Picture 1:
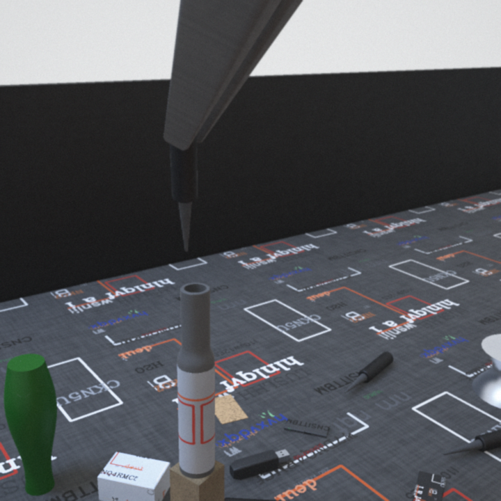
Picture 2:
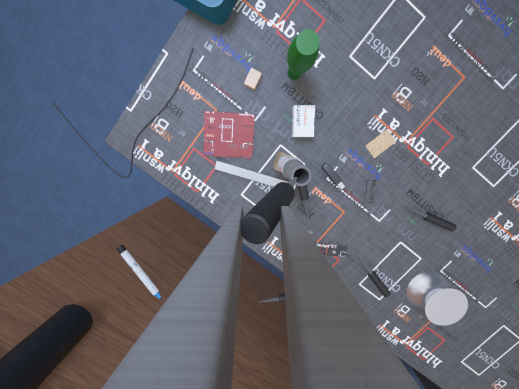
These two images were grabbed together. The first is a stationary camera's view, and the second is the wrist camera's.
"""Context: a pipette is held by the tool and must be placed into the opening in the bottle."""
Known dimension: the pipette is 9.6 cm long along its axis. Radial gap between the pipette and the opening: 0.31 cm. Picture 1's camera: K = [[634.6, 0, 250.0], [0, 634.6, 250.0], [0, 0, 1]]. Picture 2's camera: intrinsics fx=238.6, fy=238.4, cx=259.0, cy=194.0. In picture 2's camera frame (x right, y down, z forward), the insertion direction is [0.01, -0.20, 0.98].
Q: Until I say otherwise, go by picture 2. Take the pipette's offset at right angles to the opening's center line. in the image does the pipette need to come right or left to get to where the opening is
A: right
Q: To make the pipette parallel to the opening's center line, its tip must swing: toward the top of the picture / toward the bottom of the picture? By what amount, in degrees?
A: 7° down
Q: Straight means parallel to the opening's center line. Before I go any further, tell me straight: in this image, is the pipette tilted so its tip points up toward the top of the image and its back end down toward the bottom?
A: Yes
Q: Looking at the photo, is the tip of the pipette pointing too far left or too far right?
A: It's pointing too far right.
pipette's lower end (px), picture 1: x=186, y=250
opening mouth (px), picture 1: x=195, y=288
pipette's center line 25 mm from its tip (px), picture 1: x=185, y=217
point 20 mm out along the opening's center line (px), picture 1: x=194, y=258
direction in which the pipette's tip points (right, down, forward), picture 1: [-0.04, 0.77, 0.63]
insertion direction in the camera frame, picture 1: [-0.02, 0.94, 0.34]
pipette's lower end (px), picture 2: x=296, y=177
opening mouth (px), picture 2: x=301, y=176
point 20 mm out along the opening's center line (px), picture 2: x=305, y=179
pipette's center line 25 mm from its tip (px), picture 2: x=289, y=186
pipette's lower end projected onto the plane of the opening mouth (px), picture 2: x=291, y=173
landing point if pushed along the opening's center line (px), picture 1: x=187, y=293
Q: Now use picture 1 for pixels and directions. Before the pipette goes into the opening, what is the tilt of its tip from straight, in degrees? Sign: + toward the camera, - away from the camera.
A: -20°
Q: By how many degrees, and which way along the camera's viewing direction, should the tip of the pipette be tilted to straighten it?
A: 20° toward the camera
